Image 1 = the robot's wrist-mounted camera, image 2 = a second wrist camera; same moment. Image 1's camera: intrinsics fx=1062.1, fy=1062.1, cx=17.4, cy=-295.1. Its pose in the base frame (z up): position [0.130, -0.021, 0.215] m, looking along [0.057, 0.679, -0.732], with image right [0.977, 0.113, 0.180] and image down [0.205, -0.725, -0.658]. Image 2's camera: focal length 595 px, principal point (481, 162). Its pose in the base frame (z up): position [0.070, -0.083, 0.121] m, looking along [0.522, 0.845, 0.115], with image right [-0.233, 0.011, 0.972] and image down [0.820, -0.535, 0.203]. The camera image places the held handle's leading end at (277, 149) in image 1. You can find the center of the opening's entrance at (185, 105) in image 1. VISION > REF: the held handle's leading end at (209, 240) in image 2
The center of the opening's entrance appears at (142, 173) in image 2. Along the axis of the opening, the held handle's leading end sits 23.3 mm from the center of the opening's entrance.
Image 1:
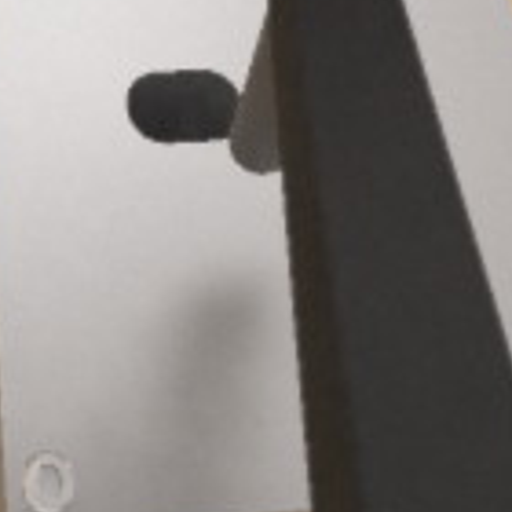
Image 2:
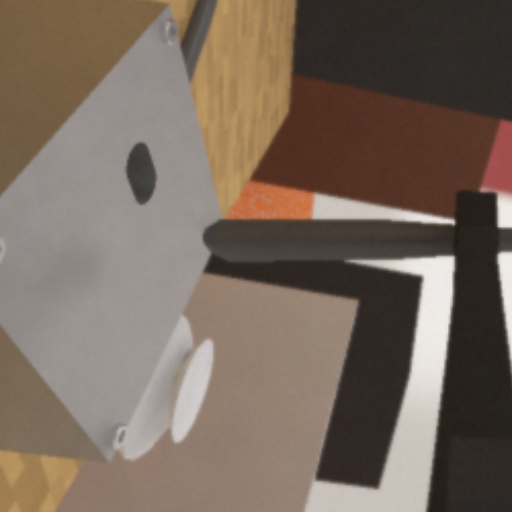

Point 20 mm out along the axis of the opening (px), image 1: (213, 55)
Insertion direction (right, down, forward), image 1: [-0.10, 0.66, 0.75]
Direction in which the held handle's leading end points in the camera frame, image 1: [0.00, 0.73, 0.68]
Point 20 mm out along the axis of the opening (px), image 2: (215, 184)
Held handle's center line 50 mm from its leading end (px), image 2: (398, 240)
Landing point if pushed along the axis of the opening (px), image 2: (119, 228)
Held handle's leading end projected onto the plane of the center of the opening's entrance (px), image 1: (236, 201)
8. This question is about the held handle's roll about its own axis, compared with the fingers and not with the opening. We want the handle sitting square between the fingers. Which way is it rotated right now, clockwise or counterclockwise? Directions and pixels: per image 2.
Right now it's rotated counterclockwise, by 19°.
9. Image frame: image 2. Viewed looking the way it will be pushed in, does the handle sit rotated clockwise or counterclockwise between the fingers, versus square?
counterclockwise
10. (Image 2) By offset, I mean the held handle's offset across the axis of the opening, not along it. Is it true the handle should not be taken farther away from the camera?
No
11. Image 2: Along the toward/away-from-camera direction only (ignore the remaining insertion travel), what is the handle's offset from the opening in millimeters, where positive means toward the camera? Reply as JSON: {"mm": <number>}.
{"mm": 5.4}
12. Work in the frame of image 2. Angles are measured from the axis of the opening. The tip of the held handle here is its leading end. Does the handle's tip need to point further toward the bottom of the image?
No
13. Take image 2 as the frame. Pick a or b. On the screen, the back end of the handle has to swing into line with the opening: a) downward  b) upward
a
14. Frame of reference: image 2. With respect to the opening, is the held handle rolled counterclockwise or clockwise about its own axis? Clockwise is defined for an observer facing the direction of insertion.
Counterclockwise
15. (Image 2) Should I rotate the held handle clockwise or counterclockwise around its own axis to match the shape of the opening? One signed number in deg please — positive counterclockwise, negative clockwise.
-14
